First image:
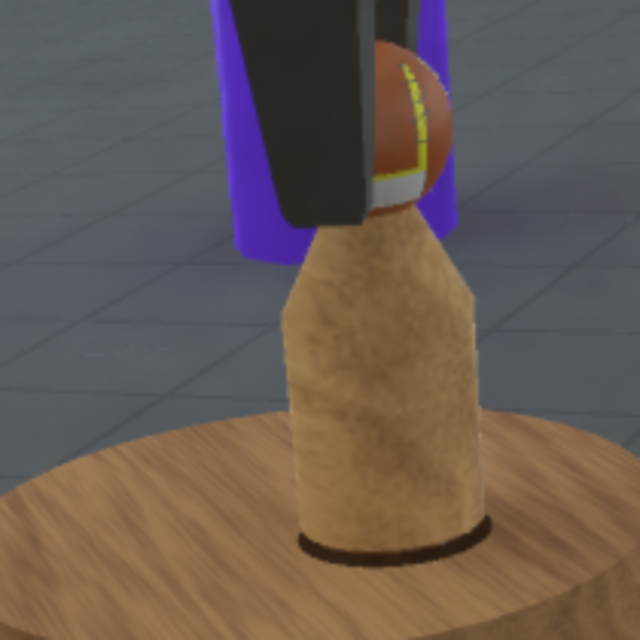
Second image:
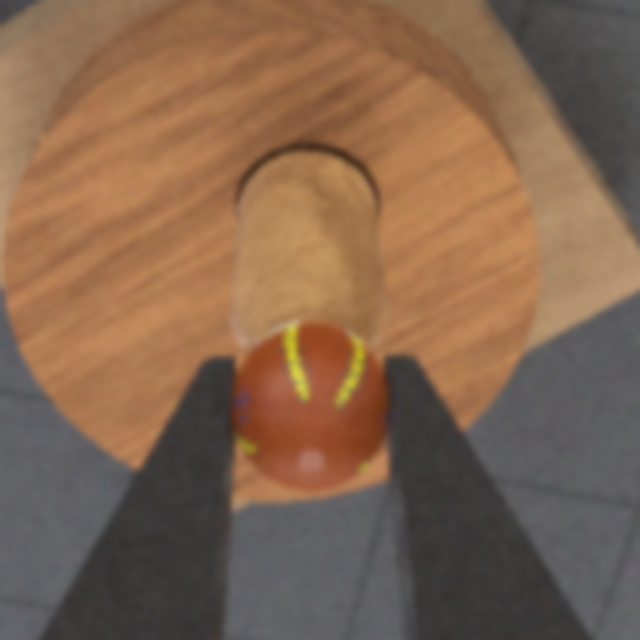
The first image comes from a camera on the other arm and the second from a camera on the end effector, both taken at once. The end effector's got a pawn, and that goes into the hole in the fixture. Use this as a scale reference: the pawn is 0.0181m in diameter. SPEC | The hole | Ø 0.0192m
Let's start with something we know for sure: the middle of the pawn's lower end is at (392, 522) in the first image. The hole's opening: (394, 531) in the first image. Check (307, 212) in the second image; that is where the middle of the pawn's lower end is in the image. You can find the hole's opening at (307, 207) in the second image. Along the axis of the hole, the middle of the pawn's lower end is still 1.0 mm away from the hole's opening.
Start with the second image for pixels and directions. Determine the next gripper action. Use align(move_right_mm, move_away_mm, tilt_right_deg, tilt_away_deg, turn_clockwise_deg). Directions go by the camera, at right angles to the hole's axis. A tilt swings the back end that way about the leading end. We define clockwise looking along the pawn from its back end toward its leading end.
align(0.1, -0.1, 0, 0, 0)
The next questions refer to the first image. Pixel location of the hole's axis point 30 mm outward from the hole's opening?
(372, 232)
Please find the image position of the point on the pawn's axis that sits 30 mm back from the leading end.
(370, 221)
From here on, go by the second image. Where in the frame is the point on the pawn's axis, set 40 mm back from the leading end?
(310, 415)
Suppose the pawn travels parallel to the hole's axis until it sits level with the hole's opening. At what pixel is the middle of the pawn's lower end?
(307, 208)
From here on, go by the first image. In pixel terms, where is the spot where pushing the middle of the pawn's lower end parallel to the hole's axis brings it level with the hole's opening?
(393, 531)
